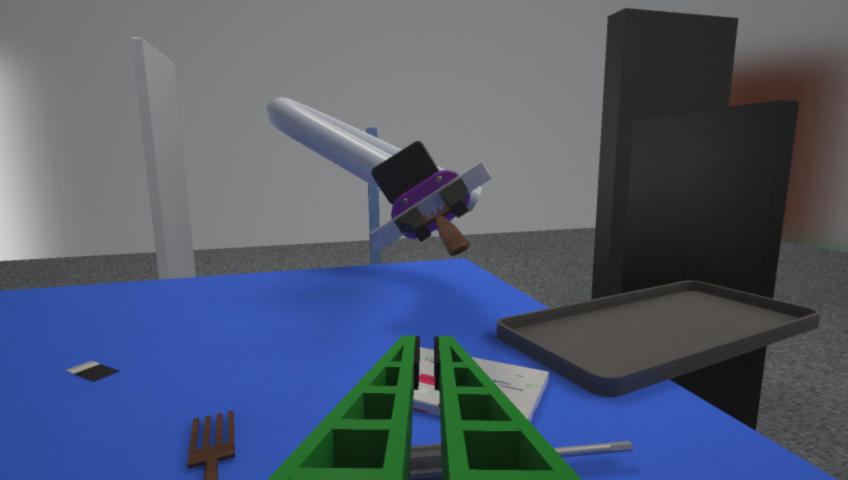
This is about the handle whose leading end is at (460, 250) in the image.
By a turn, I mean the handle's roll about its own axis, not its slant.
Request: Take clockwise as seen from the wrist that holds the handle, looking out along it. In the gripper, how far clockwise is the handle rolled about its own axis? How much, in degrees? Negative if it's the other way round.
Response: -5

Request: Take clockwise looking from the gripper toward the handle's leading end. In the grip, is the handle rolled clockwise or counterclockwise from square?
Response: Counterclockwise

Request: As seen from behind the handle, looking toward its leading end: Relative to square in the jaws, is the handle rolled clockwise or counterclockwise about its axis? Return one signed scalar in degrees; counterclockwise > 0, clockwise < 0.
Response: 5

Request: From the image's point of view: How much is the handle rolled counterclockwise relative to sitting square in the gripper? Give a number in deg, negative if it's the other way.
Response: -5

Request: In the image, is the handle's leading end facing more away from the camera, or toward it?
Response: Toward
